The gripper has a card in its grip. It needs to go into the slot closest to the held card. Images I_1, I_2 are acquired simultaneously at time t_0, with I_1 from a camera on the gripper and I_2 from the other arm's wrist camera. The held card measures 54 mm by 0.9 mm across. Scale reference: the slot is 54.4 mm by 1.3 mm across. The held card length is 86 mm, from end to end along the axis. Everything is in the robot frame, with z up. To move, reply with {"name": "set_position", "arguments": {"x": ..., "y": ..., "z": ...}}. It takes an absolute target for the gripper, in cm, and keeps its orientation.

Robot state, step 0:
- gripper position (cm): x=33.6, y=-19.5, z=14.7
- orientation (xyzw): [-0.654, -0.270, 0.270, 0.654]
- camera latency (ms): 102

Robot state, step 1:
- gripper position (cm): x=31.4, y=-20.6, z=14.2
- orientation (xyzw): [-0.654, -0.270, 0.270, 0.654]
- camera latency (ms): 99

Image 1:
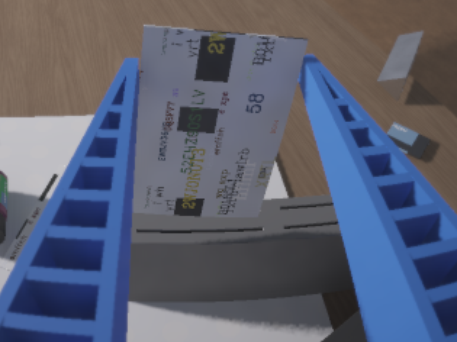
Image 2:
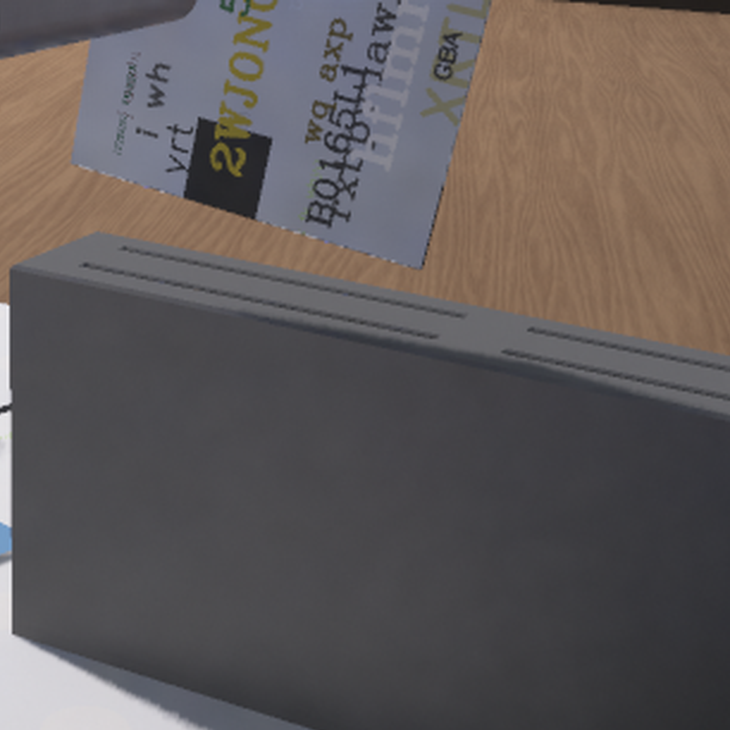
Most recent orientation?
[-0.654, -0.270, 0.270, 0.654]
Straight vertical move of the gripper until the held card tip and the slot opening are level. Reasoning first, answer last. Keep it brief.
Now at x=31.4, y=-20.6, z=14.2
Move by x=0.0, y=0.0, z=-1.1
x: 31.4 + 0.0 = 31.4
y: -20.6 + 0.0 = -20.6
z: 14.2 - 1.1 = 13.1
So: {"name": "set_position", "arguments": {"x": 31.4, "y": -20.6, "z": 13.1}}
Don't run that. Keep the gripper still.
{"name": "set_position", "arguments": {"x": 31.4, "y": -20.6, "z": 14.2}}
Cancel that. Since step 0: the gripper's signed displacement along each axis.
x=-2.2, y=-1.1, z=-0.5
